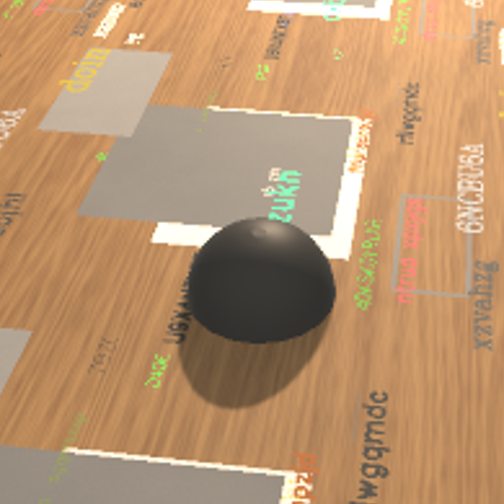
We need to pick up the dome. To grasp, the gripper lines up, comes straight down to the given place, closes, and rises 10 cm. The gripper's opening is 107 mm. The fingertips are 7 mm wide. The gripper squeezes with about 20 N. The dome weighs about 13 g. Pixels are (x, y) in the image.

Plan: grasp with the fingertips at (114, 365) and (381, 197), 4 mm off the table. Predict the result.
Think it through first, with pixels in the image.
Way in: clear.
The fingers overlap it by 17 mm from their tips.
Width at the pads: 41 mm
Once gripped, the pads press on it about 15° from head-on.
Weight: about 13 g
Center of mass: (260, 270), 3 mm horizontally from the middle of where it's gripped
The pads can hold that.
Answer: It's held firmly, and lifts cleanly.
